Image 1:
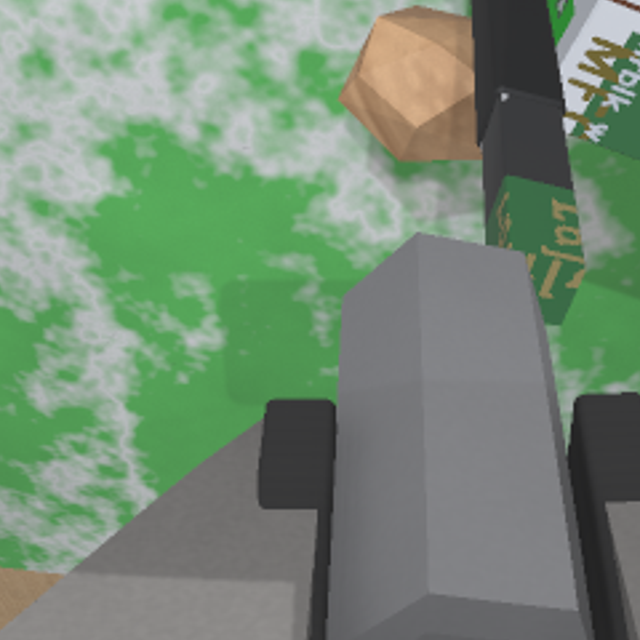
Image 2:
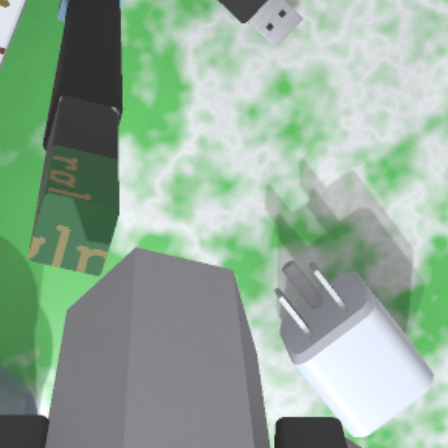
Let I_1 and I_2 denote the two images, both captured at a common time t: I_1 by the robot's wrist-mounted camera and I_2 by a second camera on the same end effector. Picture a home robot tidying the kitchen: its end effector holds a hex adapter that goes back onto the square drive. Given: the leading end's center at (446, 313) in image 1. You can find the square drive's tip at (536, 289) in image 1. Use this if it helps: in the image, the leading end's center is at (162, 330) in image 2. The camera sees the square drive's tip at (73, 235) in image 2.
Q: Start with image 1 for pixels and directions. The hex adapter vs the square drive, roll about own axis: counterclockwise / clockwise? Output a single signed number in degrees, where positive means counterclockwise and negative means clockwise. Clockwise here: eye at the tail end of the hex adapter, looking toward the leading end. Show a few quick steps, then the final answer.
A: Across its leading end, its midline runs from (349, 295) to (540, 330)
Matched to the square drive, that would run from (349, 294) to (540, 331)
So it's rolled about 1° counterclockwise
=> 1
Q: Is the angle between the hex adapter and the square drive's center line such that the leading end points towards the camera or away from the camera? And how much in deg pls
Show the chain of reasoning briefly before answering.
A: If it were straight, the hex adapter would be seen about 40° from end-on
It's seen about 39° from end-on
Its tail end leans 40 - 39 = 1° towards the camera, so its leading end points away from the camera
=> Away, 1°
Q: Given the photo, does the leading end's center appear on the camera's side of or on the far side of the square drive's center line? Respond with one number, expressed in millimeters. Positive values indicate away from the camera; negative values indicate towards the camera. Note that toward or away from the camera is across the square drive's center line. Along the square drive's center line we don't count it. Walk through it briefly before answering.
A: Image 1: leading end at (446, 313), square drive at (536, 289)
Image 2: leading end at (162, 330), square drive at (73, 235)
Let g be the gap along the axis, d the offset away from image 1's camera, and s the offset to the right in image 1
s ≈ -10.1 mm
In image 1 it looks 1.7 mm out along the axis: 0.63 g + 0.77 d + 0.05 s = 1.7
In image 2 it looks 10.0 mm out along the axis: 0.45 g - 0.88 d + 0.14 s = 10.0
Solving: g = 11.9 mm, d = -6.9 mm
=> -6.9
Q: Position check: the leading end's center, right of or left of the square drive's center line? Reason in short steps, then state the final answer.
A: Leading end at (446, 313), square drive at (536, 289)
Gap along the axis ≈ 11.9 mm
Pushed straight on, it lands at (447, 246)
Its miss has a component of 87.1 px left
Scale that way ≈ 8.63 px/mm
Offset = 87.1 / 8.63 = 10.1 mm
=> Left
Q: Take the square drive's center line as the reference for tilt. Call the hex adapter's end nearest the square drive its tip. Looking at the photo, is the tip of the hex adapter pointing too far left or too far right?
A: It's pointing too far left.
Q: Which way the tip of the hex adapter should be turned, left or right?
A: It should be turned to the right.
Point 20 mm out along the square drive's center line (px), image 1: (545, 409)
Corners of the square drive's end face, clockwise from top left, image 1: (509, 249), (587, 267), (560, 326), (485, 310)
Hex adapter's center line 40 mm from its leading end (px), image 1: (464, 624)
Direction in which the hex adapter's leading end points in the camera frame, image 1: [0.03, -0.53, 0.85]
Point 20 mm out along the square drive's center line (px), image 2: (66, 323)
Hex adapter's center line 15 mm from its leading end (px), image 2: (161, 416)
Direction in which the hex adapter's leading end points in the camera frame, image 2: [0.00, -0.29, 0.96]
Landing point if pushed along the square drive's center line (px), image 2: (158, 278)
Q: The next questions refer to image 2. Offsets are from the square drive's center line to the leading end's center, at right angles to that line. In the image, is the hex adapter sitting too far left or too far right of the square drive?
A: Right
